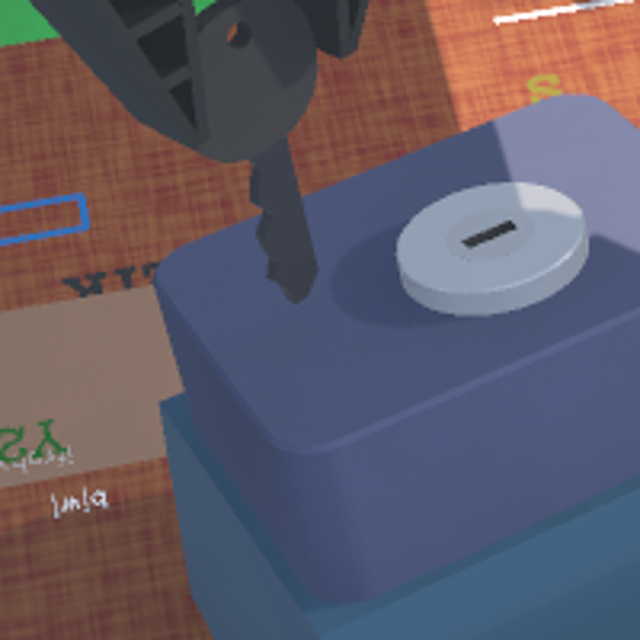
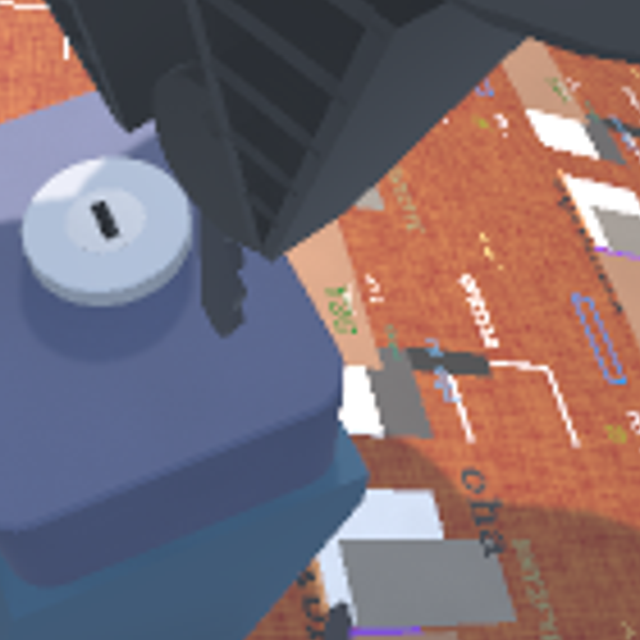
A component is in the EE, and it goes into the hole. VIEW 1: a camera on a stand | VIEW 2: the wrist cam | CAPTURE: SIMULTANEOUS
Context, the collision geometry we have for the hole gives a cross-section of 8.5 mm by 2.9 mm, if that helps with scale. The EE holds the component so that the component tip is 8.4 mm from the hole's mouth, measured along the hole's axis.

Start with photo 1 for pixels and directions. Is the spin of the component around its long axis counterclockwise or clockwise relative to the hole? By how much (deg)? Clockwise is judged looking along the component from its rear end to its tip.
counterclockwise, 17°

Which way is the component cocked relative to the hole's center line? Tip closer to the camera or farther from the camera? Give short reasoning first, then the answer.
Tip at [297, 297]
30 mm back along its center line: [255, 125]
If it were straight, that would be at [252, 122]
The difference has a component of 3.3 px closer to the camera
At about 3.61 px/mm, that's 3.3 / 3.61 = 0.9 mm
Its rear end leans asin(0.9 / 30) = 2° that way, so its tip points farther from the camera
=> farther

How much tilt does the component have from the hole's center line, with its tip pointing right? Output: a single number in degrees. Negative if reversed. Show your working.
Tip at [297, 297]
30 mm back along its center line: [255, 125]
If it were straight, that would be at [252, 122]
The difference has a component of 2.1 px right
At about 7.3 px/mm, that's 2.1 / 7.3 = 0.3 mm
Its rear end leans asin(0.3 / 30) = 1° that way, so its tip points left
=> -1

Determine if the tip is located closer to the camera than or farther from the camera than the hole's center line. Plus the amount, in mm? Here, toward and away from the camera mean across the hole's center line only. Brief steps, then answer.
Photo 1: tip at [297, 297], hole at [489, 234]
Photo 2: tip at [224, 329], hole at [105, 220]
Let g be the gap along the axis, d the offset away from photo 1's camera, and s the offset to the right in photo 1
s ≈ -29.7 mm
In photo 1 it looks -3.4 mm out along the axis: 0.84 g + 0.55 d + 0.02 s = -3.4
In photo 2 it looks 13.9 mm across the axis (right is positive): -0.99 d + 0.12 s = 13.9
Solving: g = 8.2 mm, d = -17.6 mm
=> closer, 17.6 mm
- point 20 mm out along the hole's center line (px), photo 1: [467, 123]
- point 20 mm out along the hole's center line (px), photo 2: [88, 142]
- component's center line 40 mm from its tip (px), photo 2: [223, 147]
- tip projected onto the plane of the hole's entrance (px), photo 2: [226, 358]
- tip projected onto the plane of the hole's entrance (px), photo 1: [309, 344]

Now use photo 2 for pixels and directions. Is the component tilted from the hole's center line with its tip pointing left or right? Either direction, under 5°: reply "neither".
neither

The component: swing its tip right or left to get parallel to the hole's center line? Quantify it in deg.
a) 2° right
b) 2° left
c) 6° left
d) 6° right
a
